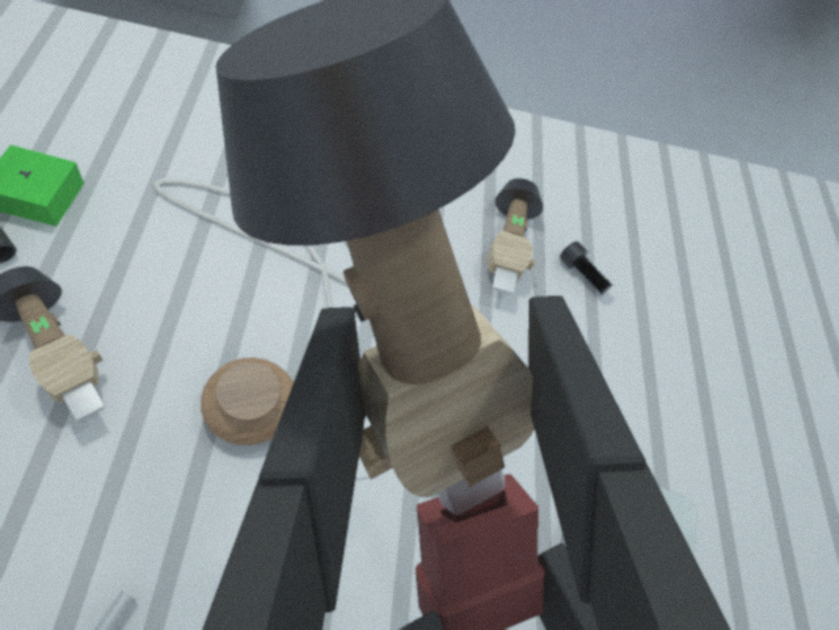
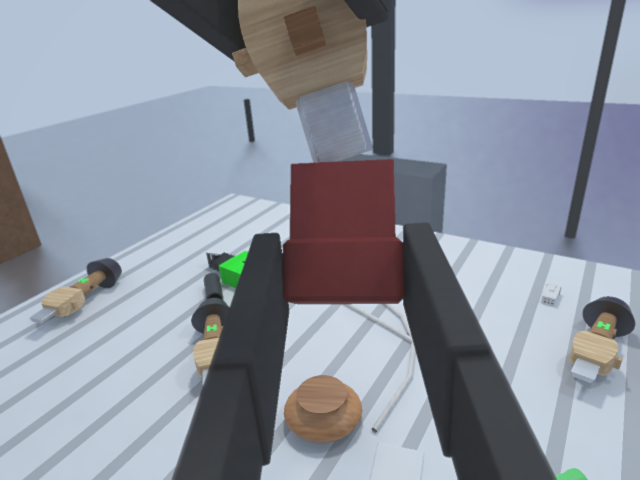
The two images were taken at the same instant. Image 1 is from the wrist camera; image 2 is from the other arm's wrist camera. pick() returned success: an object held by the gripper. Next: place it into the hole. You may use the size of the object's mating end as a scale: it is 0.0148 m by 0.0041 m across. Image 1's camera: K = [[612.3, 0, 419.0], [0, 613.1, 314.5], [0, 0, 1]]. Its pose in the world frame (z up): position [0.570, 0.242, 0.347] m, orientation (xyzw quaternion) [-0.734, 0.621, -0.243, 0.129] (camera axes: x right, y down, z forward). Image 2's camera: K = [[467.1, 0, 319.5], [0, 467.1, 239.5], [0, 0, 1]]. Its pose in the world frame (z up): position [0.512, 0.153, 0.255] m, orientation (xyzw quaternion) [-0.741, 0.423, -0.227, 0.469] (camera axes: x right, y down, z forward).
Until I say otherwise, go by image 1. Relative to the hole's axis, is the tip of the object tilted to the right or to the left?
Right
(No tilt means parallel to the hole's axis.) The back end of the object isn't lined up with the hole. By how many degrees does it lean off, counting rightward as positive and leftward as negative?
-8.4°
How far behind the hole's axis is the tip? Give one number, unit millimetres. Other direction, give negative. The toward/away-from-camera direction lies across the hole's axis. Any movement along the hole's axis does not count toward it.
0
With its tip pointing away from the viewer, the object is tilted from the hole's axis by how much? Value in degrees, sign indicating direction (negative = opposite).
17.8
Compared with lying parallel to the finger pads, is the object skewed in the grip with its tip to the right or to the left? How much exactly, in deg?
Right, 9.4°
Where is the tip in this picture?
(476,495)
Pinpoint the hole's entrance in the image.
(476,506)
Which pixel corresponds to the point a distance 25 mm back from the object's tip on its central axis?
(454,424)
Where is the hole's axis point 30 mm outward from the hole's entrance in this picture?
(473,385)
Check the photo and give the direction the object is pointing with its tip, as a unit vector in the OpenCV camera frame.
[0.23, 0.72, 0.66]
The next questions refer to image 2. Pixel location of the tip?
(343,157)
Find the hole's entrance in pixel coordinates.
(343,170)
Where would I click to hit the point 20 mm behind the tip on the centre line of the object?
(319,77)
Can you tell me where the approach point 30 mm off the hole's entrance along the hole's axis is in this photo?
(342,55)
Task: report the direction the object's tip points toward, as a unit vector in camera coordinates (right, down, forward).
[0.29, 0.96, 0.00]
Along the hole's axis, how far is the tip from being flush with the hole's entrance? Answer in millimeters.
3 mm
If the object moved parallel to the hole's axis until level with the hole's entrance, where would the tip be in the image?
(343,170)
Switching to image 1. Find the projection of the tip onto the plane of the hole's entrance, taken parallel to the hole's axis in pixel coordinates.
(477,506)
